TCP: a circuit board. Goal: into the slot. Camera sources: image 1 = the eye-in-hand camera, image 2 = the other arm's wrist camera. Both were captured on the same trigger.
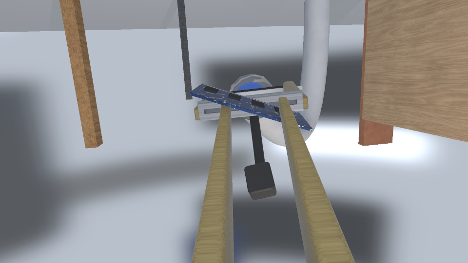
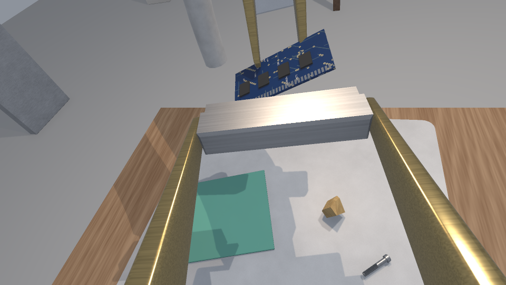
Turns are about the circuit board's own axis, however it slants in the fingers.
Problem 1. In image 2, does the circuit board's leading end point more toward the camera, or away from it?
toward
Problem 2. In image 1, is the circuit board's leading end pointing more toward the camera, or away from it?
away
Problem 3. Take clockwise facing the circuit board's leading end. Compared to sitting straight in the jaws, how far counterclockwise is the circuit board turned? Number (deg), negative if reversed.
+23
